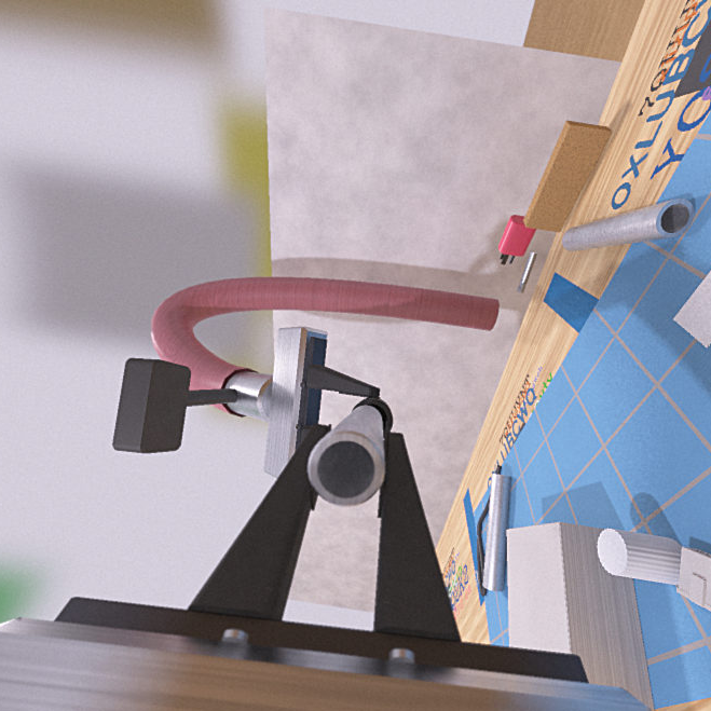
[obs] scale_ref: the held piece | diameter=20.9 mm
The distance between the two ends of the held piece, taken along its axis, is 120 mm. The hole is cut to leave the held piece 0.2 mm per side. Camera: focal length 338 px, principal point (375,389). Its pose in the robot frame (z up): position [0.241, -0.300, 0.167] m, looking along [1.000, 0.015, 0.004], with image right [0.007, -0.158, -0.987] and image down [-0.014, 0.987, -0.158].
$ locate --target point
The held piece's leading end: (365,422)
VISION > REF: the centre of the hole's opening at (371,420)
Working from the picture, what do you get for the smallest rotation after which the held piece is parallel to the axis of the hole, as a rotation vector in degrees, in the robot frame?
[0, 0, 0]
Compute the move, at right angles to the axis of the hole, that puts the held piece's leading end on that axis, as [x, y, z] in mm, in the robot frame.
[0.0, -0.6, -3.4]
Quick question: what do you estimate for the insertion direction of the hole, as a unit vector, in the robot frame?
[1.00, 0.00, -0.01]
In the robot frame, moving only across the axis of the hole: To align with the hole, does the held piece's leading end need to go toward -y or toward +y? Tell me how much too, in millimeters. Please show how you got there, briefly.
Move to the right ≈ 3.4 mm, along [-0.01, -0.16, -0.99]
Move toward the bottom of the picture ≈ -0.1 mm, along [0.00, 0.99, -0.16]
y: 3.4 × -0.16 + -0.1 × 0.99 = -0.6 mm
So: 0.6 mm -y
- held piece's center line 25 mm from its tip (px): (363,426)
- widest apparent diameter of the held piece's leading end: 33 px
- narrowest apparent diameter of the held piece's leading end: 33 px
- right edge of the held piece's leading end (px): (382,422)
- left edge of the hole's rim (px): (354,420)
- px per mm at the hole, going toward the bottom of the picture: 1.5
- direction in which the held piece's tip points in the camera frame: [0.01, -0.01, 1.00]
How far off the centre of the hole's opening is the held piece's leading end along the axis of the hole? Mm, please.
Unclear from nearly end-on: about 1 to 24 mm. A look from the side would settle it.
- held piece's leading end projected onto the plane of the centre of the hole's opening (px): (366,420)
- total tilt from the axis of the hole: 0°
